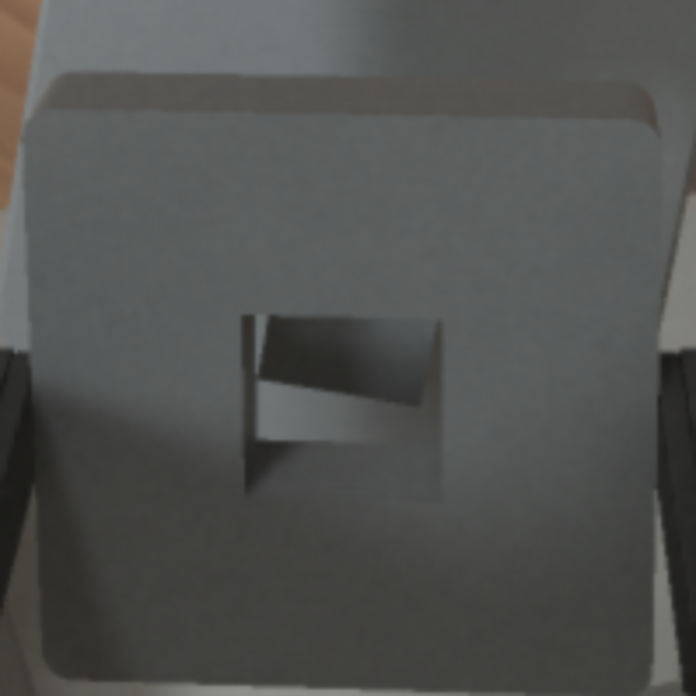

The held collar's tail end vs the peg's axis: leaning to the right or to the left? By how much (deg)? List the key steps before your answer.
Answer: Leading end at (350, 355)
10 mm back along its center line: (333, 471)
If it were straight, that would be at (339, 467)
The difference has a component of 5.1 px to the left
At about 16.31 px/mm, that's 5.1 / 16.31 = 0.3 mm
Its tail end leans asin(0.3 / 10) = 2° that way, so its leading end points to the right
Answer: left, 2°
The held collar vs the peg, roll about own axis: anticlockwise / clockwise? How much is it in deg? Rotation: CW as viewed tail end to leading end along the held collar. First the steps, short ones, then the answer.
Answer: Across its leading end, its midline runs from (55, 348) to (649, 362)
Matched to the peg, that would run from (58, 299) to (643, 411)
So it's rolled about 10° anticlockwise
Answer: anticlockwise, 10°
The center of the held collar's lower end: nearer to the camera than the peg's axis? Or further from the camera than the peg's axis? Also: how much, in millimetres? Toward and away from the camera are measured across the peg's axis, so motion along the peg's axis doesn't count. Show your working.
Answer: Leading end at (350, 355), peg at (352, 316)
Gap along the axis ≈ 5.1 mm
Pushed straight on, it lands at (355, 306)
Its miss has a component of 10.5 px nearer to the camera
Scale that way ≈ 13.08 px/mm
Offset = 10.5 / 13.08 = 0.8 mm
Answer: nearer, 0.8 mm
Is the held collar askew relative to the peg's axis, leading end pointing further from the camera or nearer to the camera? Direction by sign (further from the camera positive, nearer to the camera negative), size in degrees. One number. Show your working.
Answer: If it were straight, the held collar would be seen about 36° from end-on
It's seen about 38° from end-on
Its tail end leans 38 - 36 = 2° further from the camera, so its leading end points nearer to the camera
Answer: -2
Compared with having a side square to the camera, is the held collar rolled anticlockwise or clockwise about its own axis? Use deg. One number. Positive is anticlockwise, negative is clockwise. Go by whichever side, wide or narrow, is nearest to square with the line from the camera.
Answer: +8
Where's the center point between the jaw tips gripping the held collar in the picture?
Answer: (347, 382)
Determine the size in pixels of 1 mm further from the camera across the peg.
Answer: 13.1
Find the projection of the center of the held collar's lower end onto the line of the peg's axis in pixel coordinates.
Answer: (347, 366)
